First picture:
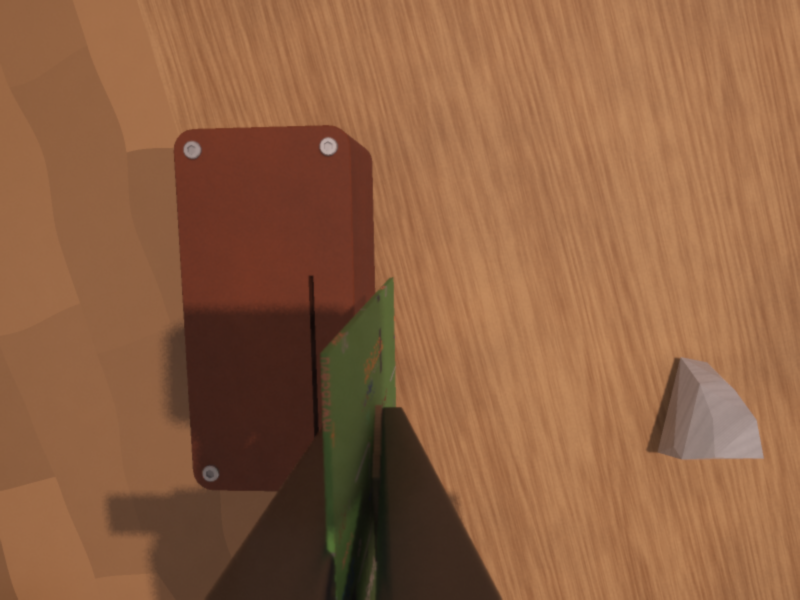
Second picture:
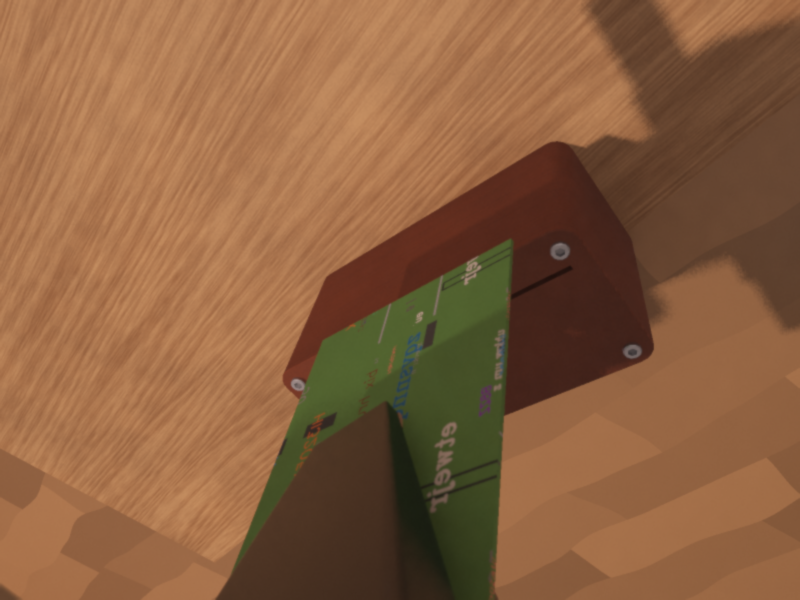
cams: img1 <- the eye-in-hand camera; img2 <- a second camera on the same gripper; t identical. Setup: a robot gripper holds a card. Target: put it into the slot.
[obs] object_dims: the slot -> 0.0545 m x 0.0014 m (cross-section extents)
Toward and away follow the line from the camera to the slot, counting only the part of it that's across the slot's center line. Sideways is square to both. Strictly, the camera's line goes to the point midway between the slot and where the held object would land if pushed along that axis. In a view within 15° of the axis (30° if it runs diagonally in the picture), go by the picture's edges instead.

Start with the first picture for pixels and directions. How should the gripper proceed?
Shift the card 19.2 mm to the left and 12.7 mm further from the camera. Then slide it straight in.
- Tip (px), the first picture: (393, 388)
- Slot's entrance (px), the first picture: (314, 375)
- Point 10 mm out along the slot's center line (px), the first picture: (306, 385)
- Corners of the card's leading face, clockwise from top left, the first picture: (390, 283), (393, 283), (397, 490), (394, 490)
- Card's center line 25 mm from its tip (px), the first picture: (383, 421)
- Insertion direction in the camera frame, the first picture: [0.07, -0.13, 0.99]
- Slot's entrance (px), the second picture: (477, 313)
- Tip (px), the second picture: (410, 294)
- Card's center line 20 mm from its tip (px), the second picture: (395, 352)
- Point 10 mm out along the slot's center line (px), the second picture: (474, 338)
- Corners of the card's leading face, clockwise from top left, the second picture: (327, 337), (505, 240), (507, 244), (329, 339)
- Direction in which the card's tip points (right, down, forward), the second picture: [0.16, -0.60, 0.79]
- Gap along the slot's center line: 17.6 mm
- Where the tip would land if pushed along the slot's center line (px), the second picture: (421, 252)
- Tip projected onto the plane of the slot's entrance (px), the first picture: (399, 371)
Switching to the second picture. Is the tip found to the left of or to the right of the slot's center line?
Left
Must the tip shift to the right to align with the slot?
Yes
